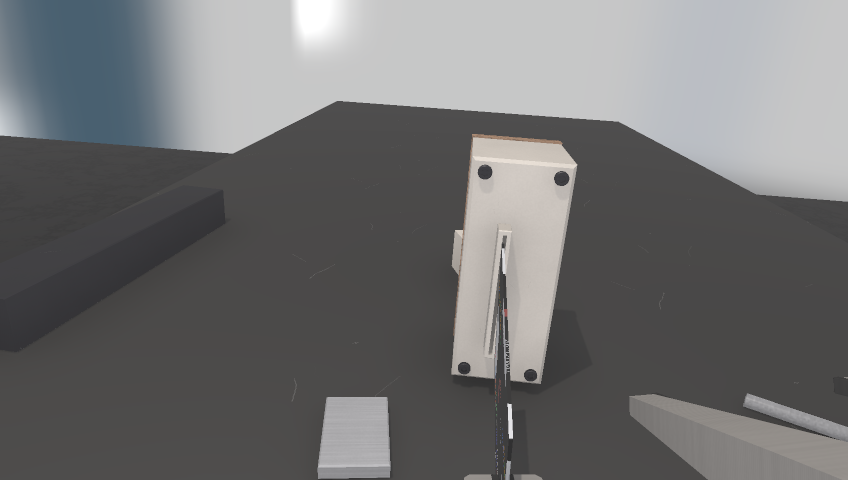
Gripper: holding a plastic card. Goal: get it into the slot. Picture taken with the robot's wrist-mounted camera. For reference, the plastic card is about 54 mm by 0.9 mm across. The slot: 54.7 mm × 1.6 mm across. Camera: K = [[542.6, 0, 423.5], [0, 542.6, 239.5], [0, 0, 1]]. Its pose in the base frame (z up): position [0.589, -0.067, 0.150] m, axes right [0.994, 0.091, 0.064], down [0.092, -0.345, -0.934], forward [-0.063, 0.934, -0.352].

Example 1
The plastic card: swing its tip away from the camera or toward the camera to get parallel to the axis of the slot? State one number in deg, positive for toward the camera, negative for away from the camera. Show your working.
If it were straight, the plastic card would be seen about 27° from end-on
It's seen about 36° from end-on
Its tail end leans 36 - 27 = 9° away from the camera, so its tip points toward the camera
So: -9
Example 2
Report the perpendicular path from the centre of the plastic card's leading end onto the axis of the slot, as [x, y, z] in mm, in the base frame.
[0.6, 0.0, -5.3]
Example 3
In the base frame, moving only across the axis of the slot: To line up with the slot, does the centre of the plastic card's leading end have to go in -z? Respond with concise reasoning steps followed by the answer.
Move right ≈ -0.4 mm, along [0.98, 0.00, 0.18]
Move away from the camera ≈ 5.3 mm, along [0.18, 0.00, -0.98]
z: -0.4 × 0.18 + 5.3 × -0.98 = -5.3 mm
So: Yes
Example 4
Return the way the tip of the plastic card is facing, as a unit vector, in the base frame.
[0.01, 0.99, 0.16]
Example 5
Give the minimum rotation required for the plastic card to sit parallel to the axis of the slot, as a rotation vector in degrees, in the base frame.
[-9, 0, 0]
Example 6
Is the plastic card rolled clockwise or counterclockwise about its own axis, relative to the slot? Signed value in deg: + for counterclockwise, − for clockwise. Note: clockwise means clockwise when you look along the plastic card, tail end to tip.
4
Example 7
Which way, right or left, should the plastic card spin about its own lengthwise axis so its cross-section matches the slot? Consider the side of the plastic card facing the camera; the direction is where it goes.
Right
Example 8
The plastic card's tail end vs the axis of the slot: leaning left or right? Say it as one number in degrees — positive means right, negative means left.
-2
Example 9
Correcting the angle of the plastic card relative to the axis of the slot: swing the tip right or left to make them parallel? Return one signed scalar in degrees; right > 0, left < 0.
-2
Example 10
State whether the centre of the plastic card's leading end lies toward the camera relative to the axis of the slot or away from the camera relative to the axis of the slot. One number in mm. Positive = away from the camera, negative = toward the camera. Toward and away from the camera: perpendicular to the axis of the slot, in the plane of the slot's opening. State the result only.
-5.3
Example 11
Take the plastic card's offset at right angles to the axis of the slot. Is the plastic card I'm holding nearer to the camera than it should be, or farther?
It's nearer than it should be.
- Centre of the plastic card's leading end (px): (498, 305)
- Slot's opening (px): (497, 297)
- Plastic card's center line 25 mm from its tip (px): (500, 349)
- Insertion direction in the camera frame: [0.09, -0.35, 0.93]
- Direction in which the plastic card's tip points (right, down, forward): [0.11, -0.49, 0.87]
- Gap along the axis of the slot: 17.4 mm
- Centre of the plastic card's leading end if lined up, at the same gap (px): (498, 318)
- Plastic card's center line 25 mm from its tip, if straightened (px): (501, 339)
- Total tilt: 9 degrees
